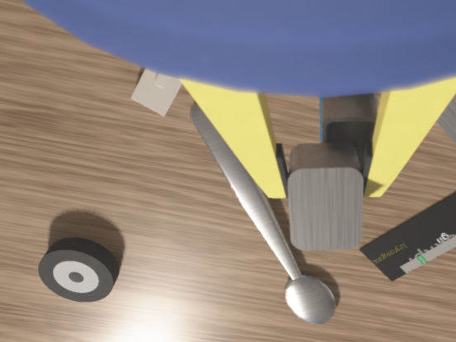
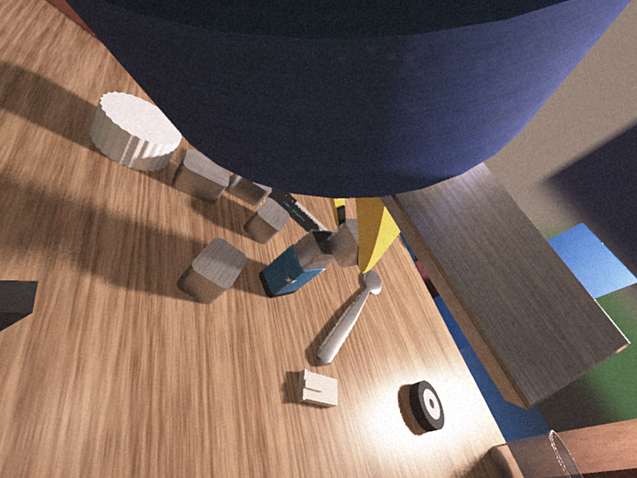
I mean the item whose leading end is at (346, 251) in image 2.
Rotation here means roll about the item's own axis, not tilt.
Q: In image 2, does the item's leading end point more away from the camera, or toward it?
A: Away
